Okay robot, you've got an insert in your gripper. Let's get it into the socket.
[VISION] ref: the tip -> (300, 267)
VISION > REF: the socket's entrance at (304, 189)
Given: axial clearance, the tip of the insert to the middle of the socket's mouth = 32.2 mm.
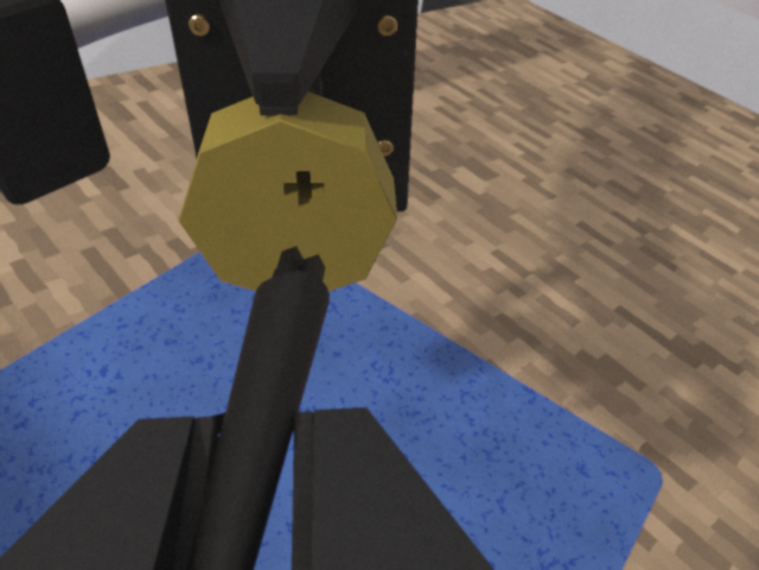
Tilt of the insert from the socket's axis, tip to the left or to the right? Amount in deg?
6° right
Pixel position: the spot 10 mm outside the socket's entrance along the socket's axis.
(301, 218)
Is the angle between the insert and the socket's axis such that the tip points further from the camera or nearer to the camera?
Further
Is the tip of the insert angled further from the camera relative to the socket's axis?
Yes
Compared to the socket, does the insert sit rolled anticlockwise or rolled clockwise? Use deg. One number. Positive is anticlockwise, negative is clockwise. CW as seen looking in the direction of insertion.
+23
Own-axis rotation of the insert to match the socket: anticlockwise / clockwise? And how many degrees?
23° clockwise
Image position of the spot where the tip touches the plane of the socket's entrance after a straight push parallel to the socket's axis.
(308, 161)
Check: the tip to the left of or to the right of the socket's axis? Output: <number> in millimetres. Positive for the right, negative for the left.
+0.5
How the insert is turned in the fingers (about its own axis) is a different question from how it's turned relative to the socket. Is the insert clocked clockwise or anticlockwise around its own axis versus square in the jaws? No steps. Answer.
Anticlockwise
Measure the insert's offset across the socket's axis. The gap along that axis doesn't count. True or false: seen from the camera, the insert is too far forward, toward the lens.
True
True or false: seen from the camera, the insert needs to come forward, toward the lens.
False
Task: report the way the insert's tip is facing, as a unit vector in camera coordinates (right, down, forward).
[0.05, -0.56, 0.83]
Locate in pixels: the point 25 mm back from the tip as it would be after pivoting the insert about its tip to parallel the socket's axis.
(290, 390)
